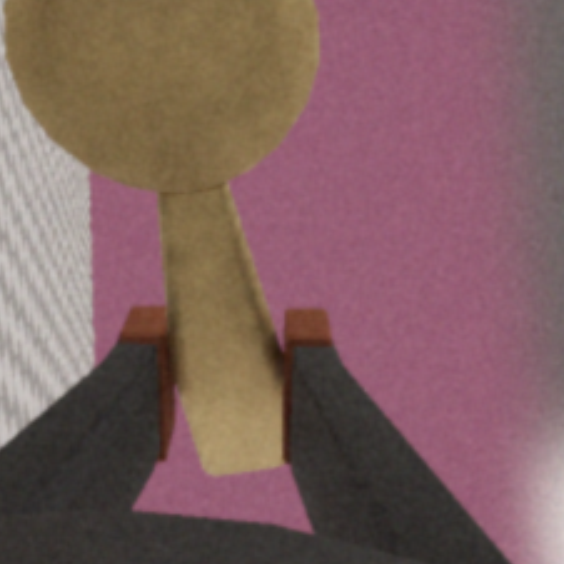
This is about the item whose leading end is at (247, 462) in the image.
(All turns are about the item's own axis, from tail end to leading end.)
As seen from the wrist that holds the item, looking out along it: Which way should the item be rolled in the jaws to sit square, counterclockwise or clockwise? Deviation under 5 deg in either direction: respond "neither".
clockwise
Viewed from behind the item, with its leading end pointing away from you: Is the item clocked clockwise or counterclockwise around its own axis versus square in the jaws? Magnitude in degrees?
8.8 deg counterclockwise
